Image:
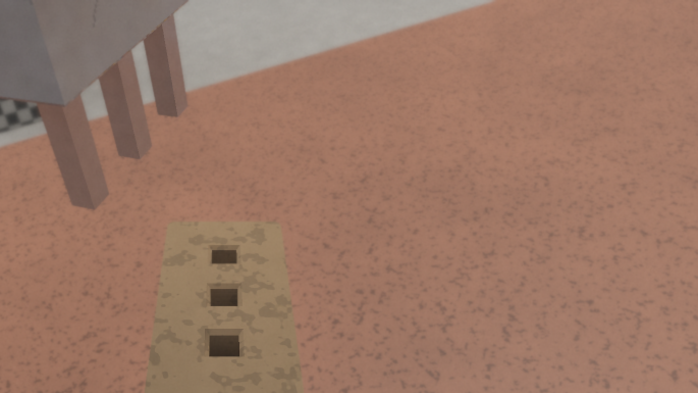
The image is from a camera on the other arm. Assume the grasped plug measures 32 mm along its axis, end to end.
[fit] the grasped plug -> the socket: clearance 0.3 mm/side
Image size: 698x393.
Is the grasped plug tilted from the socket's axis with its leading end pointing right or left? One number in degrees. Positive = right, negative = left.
6
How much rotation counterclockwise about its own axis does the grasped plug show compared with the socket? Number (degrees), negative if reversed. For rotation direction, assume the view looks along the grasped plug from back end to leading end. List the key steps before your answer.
Across its leading end, its midline runs from (124, 149) to (146, 152)
Matched to the socket, that would run from (123, 152) to (147, 150)
So it's rolled about 24° clockwise
=> -24
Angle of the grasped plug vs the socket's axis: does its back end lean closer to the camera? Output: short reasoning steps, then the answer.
If it were straight, the grasped plug would be seen about 64° from end-on
It's seen about 59° from end-on
Its back end leans 64 - 59 = 5° closer to the camera, so its leading end points farther from the camera
=> yes
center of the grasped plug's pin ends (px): (135, 151)
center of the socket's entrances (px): (224, 294)
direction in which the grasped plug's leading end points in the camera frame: [0.10, 0.72, 0.69]
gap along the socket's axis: 11.9 mm
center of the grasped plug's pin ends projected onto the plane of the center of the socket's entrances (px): (150, 299)
